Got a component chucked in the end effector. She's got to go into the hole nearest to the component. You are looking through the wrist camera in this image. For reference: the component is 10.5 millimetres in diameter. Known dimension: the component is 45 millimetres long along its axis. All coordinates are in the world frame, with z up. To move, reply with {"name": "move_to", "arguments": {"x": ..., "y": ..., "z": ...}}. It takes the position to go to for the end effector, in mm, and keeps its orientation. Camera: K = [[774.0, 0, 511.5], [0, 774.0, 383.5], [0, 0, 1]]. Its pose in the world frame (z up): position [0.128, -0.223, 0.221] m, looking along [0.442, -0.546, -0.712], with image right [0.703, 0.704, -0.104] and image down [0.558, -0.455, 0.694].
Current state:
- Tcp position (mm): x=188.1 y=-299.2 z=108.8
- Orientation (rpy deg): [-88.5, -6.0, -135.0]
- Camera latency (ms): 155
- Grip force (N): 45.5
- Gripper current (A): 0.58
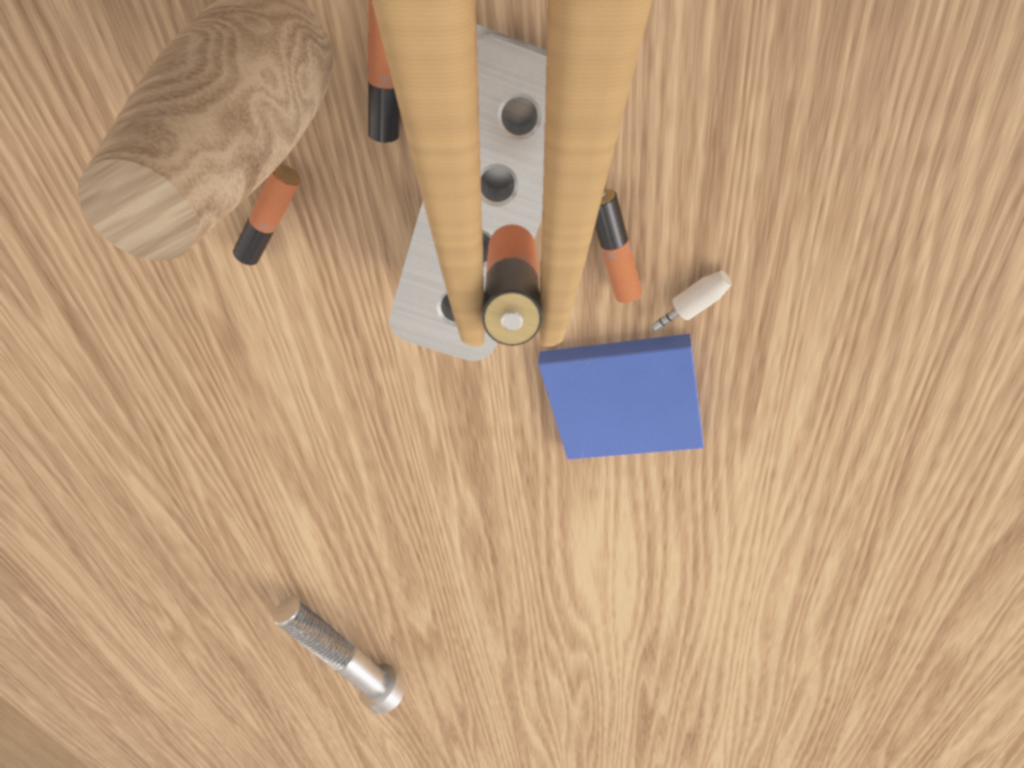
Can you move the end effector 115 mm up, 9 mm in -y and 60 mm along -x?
{"name": "move_to", "arguments": {"x": 128.1, "y": -308.2, "z": 223.8}}
